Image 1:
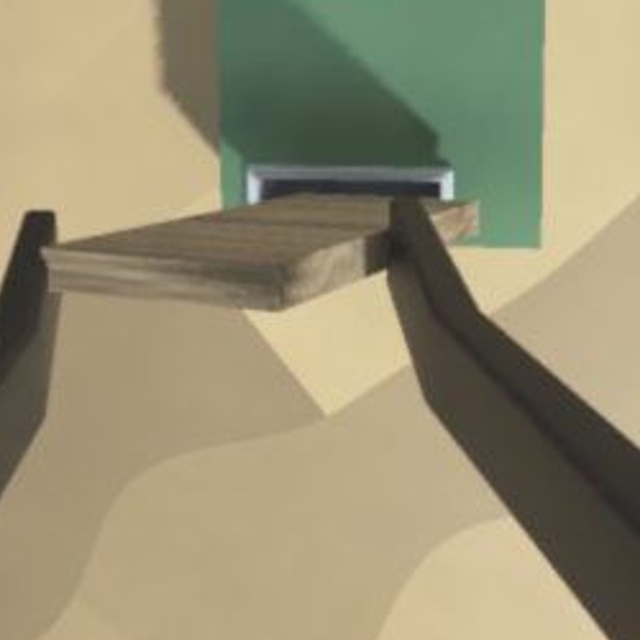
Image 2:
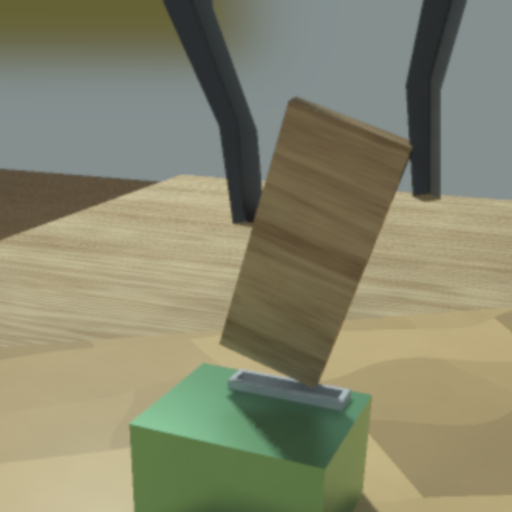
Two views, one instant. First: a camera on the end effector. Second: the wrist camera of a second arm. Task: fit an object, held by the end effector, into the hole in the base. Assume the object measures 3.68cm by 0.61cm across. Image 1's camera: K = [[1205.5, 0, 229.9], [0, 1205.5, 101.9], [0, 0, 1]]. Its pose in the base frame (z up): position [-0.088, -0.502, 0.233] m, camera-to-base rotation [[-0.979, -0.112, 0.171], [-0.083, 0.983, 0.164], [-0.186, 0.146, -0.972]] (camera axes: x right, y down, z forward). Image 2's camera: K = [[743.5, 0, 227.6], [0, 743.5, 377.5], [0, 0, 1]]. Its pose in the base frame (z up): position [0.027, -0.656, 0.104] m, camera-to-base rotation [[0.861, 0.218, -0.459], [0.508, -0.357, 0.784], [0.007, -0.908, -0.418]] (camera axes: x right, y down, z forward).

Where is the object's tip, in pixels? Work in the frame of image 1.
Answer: (387, 212)

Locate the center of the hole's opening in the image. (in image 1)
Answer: (348, 195)

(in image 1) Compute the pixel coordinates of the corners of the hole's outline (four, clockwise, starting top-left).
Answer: (256, 178), (442, 181), (442, 213), (257, 209)

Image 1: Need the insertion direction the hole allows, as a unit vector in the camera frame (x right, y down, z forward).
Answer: [0.19, -0.15, 0.97]

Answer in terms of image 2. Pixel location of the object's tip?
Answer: (269, 362)

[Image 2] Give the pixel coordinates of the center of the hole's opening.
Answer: (288, 384)

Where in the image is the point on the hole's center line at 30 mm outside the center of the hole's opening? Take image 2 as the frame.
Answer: (292, 301)

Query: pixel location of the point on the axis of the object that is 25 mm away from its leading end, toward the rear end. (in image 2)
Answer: (289, 303)

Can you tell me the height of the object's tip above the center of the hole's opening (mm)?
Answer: 5.9

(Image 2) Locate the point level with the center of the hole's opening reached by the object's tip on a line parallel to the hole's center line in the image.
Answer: (268, 378)

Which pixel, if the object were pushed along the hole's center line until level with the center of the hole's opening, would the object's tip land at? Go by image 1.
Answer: (389, 205)

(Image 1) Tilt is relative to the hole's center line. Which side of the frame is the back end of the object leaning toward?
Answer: Left

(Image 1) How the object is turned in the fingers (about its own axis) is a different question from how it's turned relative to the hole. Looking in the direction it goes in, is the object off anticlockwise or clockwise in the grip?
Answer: clockwise

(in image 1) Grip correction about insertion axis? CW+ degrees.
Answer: -1.6°

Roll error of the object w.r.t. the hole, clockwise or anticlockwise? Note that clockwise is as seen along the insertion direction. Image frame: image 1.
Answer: Anticlockwise

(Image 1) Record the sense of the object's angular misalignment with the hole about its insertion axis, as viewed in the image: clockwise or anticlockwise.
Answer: anticlockwise

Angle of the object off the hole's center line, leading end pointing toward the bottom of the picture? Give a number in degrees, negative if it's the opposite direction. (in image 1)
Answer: 6.4

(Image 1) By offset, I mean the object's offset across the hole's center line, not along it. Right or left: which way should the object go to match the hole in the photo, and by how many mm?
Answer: Left, 8.2 mm

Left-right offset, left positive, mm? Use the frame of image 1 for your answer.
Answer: -8.2 mm

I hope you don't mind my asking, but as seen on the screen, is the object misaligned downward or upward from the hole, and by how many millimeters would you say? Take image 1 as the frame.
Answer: Downward, 1.6 mm
